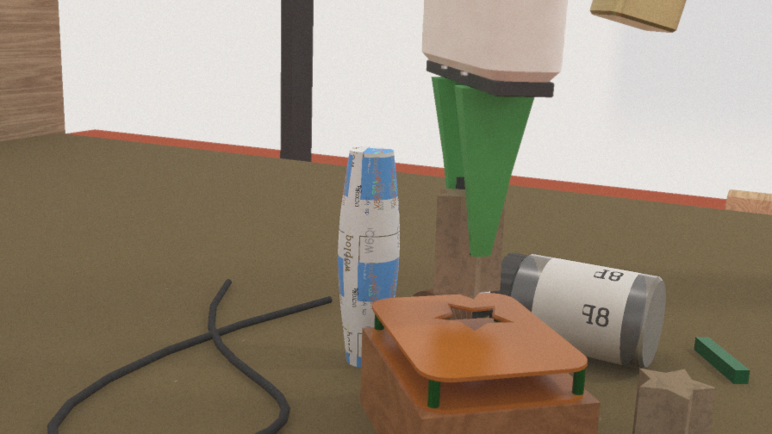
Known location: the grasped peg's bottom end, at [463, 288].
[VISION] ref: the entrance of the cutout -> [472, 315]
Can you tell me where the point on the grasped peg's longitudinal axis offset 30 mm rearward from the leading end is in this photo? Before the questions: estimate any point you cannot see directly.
[466, 228]
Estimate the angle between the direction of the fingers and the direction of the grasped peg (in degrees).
2°
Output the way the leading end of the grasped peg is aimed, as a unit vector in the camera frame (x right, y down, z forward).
[-0.03, 0.98, 0.21]
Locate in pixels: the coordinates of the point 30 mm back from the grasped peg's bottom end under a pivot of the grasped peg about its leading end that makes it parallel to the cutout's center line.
[467, 228]
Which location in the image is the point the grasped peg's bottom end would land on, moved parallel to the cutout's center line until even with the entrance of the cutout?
[462, 311]
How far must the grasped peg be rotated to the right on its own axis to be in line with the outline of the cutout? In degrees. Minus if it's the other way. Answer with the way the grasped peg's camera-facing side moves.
-13
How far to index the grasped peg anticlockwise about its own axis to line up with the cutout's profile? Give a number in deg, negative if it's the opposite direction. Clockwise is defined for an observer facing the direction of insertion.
-13
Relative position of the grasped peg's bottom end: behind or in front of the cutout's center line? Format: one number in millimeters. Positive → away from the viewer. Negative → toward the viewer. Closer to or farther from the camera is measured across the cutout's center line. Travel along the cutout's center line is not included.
4.3
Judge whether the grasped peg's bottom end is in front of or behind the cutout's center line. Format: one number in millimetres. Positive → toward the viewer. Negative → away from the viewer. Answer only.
-4.3
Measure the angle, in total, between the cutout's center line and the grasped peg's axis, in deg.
1°
